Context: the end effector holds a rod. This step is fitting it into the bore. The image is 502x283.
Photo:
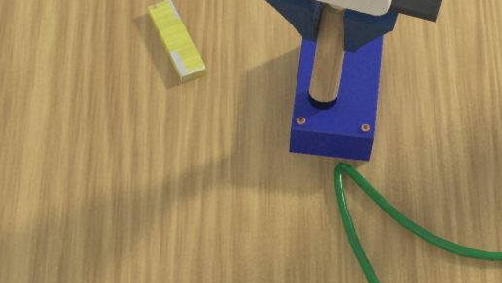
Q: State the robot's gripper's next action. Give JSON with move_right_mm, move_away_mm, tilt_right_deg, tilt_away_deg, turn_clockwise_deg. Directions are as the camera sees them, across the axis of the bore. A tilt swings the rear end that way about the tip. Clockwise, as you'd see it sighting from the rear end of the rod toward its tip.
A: {"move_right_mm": 0.0, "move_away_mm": -0.1, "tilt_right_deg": -2, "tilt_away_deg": -14, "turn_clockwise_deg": 0}
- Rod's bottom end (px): x=322, y=94
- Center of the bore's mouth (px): x=322, y=97
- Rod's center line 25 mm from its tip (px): x=328, y=62
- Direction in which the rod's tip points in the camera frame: [-0.08, 0.64, 0.76]
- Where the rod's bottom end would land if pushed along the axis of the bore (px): x=322, y=97
